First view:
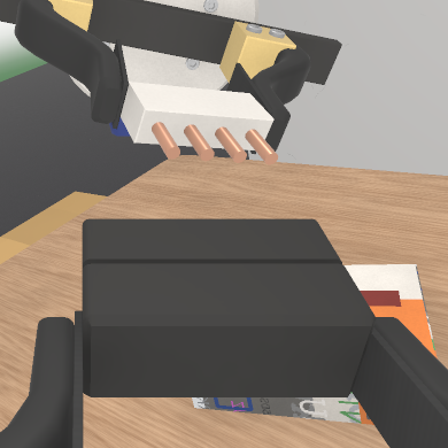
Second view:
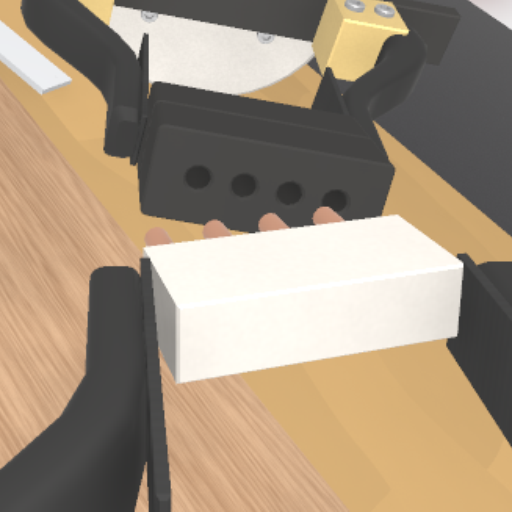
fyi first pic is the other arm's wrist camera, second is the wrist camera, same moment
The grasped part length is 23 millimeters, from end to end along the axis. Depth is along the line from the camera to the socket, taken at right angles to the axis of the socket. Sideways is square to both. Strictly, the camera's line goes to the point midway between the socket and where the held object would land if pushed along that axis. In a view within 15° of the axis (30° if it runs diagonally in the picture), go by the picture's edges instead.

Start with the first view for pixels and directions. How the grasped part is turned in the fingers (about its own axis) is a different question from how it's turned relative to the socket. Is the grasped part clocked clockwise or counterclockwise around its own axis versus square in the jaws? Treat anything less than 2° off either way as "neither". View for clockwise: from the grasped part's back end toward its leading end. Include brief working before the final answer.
Across its leading end, its midline runs from (221, 162) to (226, 150)
Square in the fingers, that would run from (221, 162) to (226, 150)
So it's rolled about 0°
=> neither
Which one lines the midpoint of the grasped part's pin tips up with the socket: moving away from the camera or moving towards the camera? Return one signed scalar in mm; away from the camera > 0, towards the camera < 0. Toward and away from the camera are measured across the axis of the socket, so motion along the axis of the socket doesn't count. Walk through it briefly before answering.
The first view: leading end at (223, 156), socket at (195, 256)
The second view: leading end at (241, 227), socket at (267, 191)
Let g be the gap along the axis, d the offset away from the first view's camera, and s the offset to the right in the first view
s ≈ 11.6 mm
In the first view it looks 19.1 mm out along the axis: 0.65 g - 0.76 d + 0.06 s = 19.1
In the second view it looks 3.2 mm out along the axis: 0.48 g + 0.49 d - 0.73 s = 3.2
Solving: g = 26.2 mm, d = -1.8 mm
=> 1.8
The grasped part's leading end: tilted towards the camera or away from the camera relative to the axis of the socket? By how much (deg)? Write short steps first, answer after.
Leading end at (223, 156)
20 mm back along its center line: (190, 110)
If it were straight, that would be at (206, 116)
The difference has a component of 12.2 px towards the camera
At about 3.61 px/mm, that's 12.2 / 3.61 = 3.4 mm
Its back end leans asin(3.4 / 20) = 10° that way, so its leading end points away from the camera
=> 10° away
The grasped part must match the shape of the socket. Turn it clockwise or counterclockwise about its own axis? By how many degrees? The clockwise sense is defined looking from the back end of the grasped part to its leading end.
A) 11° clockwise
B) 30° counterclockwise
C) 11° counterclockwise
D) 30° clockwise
A
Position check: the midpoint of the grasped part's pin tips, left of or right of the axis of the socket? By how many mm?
11.6 mm right
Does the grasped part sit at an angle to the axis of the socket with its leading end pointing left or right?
Right
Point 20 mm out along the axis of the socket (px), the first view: (178, 195)
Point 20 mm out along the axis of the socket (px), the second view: (293, 253)
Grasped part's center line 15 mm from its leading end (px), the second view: (290, 283)
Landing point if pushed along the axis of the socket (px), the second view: (216, 148)
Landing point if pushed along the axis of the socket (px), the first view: (256, 229)
